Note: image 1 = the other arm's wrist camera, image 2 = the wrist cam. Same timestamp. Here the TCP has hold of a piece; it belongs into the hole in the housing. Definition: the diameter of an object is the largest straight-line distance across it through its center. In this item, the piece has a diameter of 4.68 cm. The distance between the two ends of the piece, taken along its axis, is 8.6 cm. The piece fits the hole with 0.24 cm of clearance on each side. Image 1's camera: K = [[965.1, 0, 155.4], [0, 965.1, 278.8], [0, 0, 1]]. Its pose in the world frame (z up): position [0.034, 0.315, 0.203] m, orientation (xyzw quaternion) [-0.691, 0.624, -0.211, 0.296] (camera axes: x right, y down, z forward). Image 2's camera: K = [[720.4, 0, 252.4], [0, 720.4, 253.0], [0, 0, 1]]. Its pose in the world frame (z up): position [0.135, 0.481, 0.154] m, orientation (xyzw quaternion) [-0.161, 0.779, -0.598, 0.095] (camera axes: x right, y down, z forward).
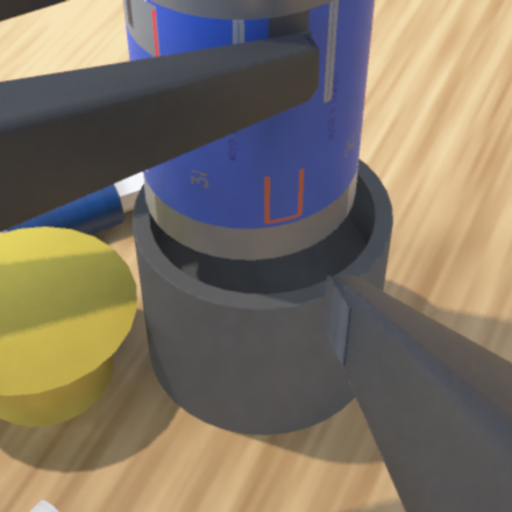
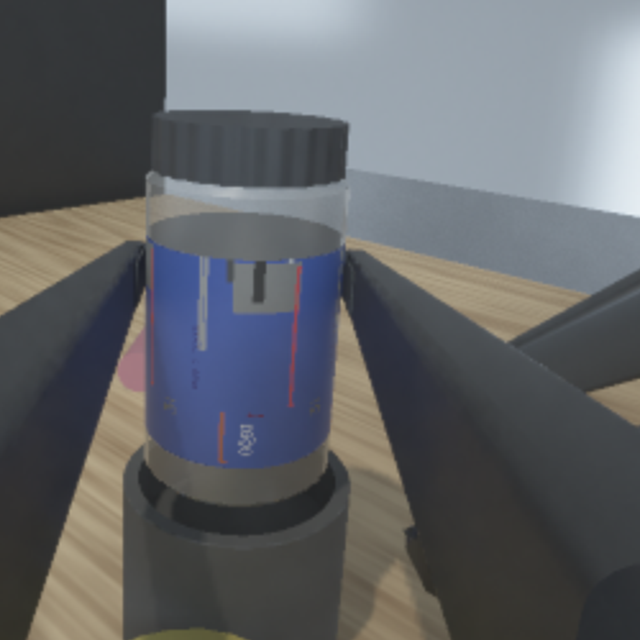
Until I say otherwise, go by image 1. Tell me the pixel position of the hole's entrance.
(260, 210)
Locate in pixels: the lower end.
(249, 190)
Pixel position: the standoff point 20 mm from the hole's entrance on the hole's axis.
(261, 142)
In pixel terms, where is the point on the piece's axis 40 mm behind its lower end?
(247, 38)
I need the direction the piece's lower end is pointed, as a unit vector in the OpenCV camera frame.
[0.08, 0.67, 0.74]
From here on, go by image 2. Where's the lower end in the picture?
(236, 456)
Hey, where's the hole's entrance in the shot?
(237, 472)
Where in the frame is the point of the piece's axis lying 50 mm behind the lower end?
(244, 271)
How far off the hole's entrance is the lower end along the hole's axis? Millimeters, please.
6.4 mm
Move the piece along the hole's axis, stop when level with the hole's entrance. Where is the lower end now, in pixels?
(235, 478)
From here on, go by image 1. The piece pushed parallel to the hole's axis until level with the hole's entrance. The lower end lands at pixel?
(249, 211)
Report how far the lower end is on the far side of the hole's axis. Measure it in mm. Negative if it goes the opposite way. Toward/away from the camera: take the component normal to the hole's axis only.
-0.4
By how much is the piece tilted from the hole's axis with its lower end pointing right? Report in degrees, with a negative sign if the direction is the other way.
0
